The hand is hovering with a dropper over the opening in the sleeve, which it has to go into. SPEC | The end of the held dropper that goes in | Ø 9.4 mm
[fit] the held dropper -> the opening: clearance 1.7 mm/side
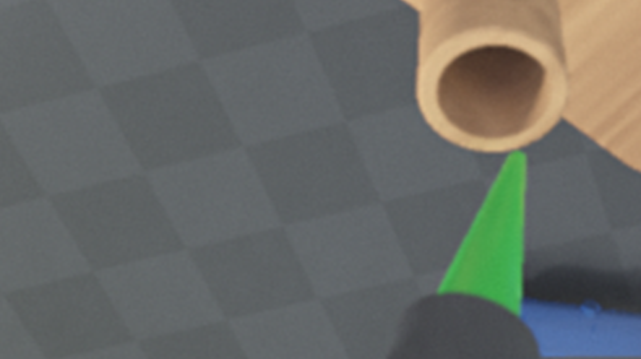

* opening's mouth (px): (494, 92)
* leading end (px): (517, 158)
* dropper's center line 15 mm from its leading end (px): (493, 246)
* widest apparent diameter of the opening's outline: 116 px
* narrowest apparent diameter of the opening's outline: 95 px
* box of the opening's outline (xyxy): [435, 43, 552, 139]
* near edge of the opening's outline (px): (490, 43)
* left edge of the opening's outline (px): (436, 96)
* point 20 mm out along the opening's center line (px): (500, 212)
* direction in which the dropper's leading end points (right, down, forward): [0.21, -0.49, 0.84]

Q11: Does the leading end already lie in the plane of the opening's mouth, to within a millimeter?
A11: yes
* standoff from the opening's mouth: 0.8 mm
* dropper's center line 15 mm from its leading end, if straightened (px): (523, 249)
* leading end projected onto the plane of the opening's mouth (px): (517, 153)

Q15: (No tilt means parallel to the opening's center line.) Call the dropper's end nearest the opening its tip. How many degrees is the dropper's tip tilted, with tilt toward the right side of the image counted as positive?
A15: 12°

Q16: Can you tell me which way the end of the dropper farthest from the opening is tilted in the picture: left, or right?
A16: Left

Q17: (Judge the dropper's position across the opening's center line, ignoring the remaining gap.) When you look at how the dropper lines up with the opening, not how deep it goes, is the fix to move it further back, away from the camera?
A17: No

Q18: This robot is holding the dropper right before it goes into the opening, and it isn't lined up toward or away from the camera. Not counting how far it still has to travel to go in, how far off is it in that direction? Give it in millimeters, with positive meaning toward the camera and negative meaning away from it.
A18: -8.7 mm

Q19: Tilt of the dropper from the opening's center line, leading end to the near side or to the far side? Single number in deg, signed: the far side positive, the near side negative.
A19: 1

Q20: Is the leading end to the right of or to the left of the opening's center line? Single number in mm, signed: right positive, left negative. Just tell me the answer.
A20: 2.1

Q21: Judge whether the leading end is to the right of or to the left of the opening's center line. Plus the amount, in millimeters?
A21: 2.1 mm right
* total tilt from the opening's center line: 12 degrees
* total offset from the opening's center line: 8.9 mm
